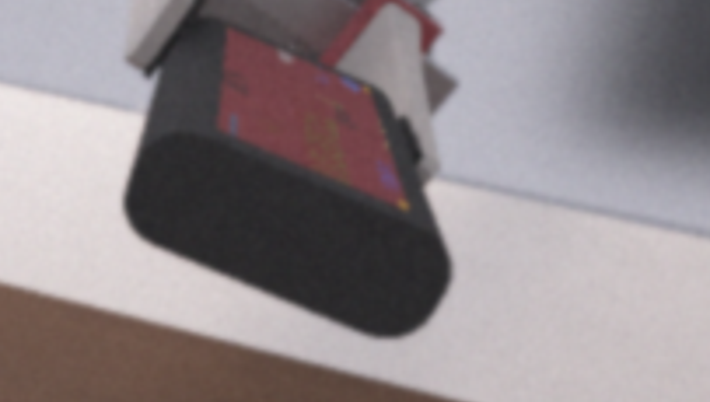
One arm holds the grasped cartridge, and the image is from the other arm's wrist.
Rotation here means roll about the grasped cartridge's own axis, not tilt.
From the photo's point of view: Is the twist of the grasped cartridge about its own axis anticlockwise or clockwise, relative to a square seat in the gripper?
Anticlockwise

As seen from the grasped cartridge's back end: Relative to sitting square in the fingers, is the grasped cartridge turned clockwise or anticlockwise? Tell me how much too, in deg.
Clockwise, 12 deg

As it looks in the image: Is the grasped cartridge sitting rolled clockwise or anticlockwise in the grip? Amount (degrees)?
Anticlockwise, 12 deg

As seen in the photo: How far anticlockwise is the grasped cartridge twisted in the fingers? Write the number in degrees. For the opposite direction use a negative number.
12
